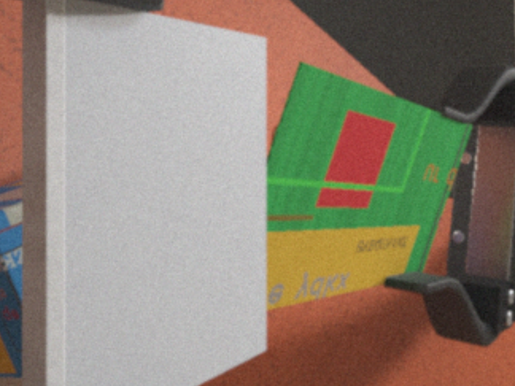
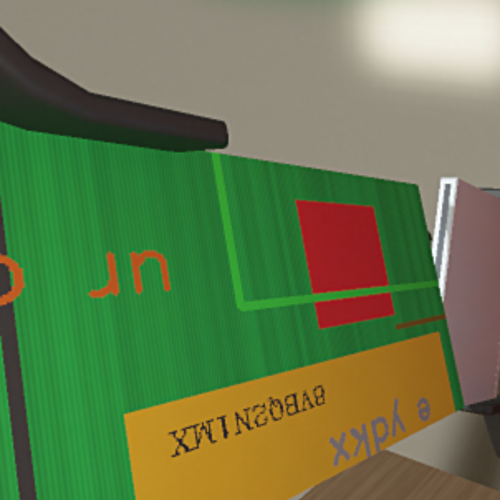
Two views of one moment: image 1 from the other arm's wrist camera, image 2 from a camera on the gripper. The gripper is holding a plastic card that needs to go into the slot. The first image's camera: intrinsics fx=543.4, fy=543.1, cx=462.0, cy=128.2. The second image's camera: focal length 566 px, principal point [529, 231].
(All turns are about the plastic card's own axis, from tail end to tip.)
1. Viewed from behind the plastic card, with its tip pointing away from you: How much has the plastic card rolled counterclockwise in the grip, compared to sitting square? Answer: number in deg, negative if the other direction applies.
15
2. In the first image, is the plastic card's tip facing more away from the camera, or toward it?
toward
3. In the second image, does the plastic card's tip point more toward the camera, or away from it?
away
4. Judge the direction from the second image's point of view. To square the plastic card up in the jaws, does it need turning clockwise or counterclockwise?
clockwise
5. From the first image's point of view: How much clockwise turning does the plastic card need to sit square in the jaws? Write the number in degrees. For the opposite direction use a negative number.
-15
